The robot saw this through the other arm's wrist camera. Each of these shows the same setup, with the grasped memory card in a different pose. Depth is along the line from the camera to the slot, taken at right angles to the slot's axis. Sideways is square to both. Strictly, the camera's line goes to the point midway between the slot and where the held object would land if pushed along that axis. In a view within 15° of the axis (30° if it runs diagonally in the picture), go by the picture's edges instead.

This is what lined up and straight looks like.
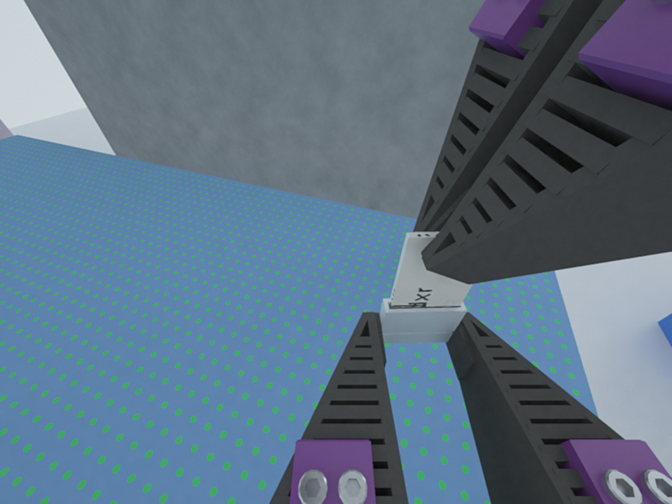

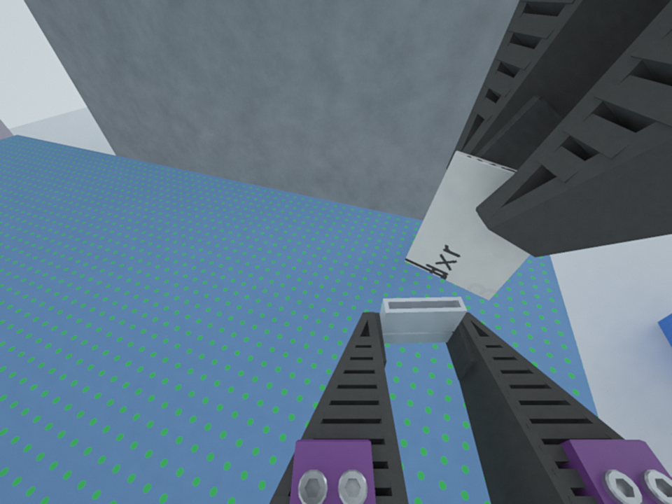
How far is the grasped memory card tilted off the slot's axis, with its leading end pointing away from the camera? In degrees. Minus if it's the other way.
-7
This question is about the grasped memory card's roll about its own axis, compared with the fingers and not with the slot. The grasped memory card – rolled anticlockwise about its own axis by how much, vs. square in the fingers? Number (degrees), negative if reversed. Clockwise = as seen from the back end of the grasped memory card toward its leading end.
-31
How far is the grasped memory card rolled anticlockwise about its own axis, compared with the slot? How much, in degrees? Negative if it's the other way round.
-30
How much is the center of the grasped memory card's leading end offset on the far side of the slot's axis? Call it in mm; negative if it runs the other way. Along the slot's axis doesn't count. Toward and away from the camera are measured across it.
-3.7
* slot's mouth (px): (424, 304)
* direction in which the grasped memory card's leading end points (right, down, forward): [-0.16, 0.73, 0.67]

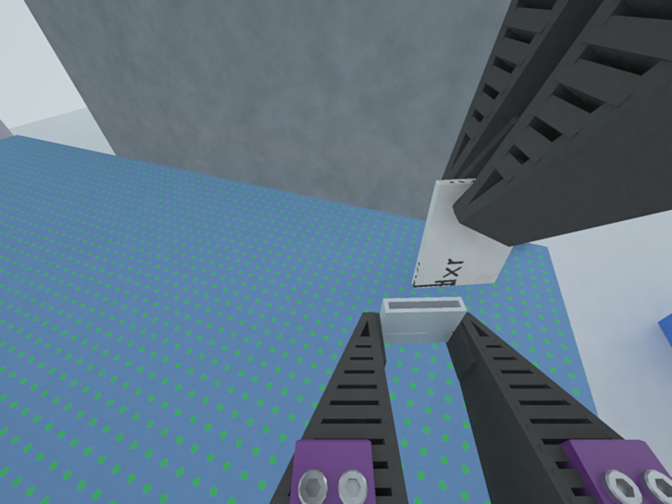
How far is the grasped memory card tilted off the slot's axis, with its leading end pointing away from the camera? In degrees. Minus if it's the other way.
-4
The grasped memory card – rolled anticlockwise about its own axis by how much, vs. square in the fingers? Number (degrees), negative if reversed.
7
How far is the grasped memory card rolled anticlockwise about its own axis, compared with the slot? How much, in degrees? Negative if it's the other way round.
3
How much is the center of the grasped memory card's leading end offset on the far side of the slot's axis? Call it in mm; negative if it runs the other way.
-0.8
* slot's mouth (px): (424, 304)
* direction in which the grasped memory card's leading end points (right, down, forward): [0.01, 0.78, 0.63]

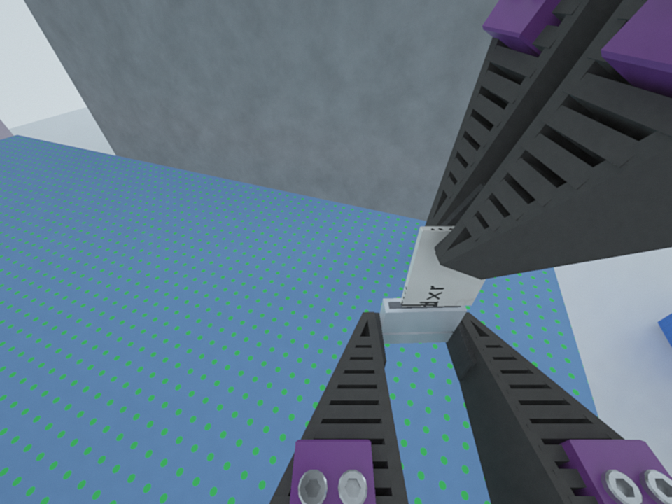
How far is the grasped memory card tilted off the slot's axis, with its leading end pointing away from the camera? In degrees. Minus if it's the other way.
-4
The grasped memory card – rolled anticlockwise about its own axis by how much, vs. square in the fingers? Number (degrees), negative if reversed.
0
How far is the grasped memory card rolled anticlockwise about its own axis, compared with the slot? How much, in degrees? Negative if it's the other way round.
0
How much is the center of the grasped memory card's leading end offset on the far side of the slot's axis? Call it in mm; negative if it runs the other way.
2.1
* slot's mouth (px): (424, 304)
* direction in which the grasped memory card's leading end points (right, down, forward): [-0.01, 0.76, 0.65]

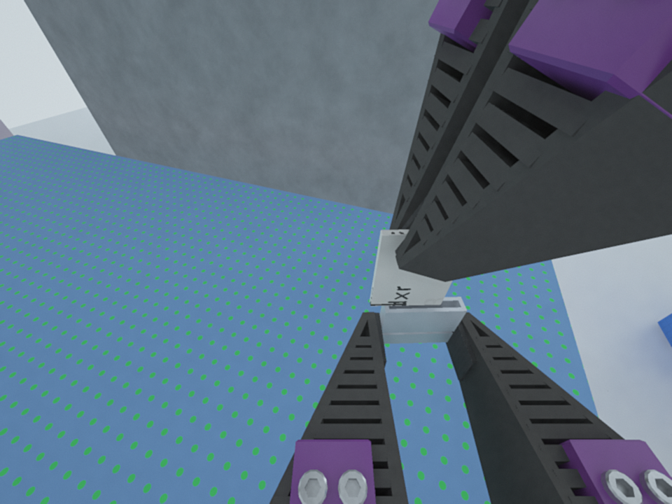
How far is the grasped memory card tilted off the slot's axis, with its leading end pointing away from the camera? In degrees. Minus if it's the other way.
0
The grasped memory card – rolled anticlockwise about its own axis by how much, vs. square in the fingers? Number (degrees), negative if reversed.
0
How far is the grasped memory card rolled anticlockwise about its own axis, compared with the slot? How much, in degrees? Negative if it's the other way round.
0
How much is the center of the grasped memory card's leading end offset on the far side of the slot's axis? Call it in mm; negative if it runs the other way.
-3.3
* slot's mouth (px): (424, 304)
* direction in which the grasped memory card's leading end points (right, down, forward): [0.00, 0.71, 0.70]

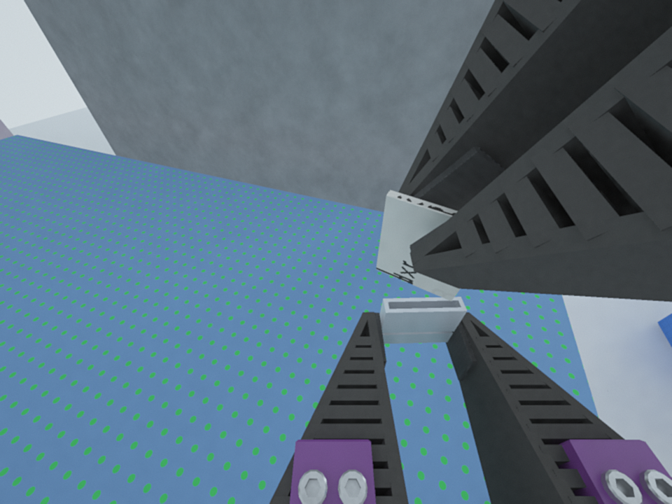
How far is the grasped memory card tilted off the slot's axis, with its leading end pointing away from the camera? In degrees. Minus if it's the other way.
10
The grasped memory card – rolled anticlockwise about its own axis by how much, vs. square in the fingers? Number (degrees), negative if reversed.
-30
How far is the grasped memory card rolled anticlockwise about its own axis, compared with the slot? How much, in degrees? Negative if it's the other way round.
-31
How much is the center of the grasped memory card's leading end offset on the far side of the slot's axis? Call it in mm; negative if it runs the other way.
-3.4
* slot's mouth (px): (424, 304)
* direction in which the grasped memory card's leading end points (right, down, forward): [0.05, 0.58, 0.82]

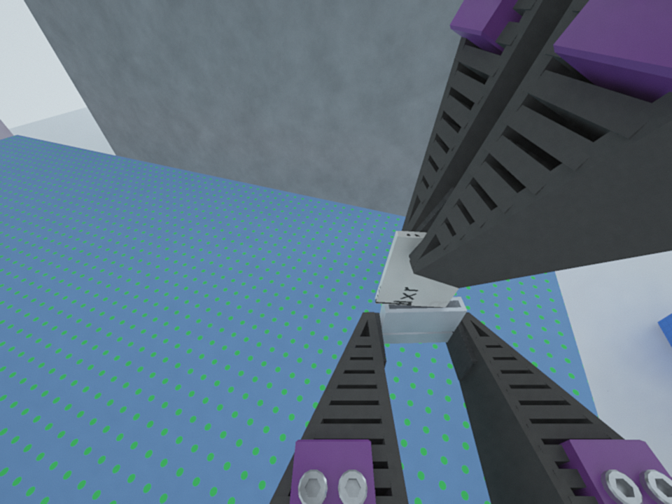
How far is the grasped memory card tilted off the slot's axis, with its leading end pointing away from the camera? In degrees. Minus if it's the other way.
1
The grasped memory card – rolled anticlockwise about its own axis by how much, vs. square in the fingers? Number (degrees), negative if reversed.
-3
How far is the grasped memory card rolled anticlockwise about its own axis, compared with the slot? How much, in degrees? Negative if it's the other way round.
-3
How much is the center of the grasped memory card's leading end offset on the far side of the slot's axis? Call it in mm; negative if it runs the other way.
-2.5
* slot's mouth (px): (424, 304)
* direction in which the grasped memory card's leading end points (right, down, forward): [-0.06, 0.67, 0.74]
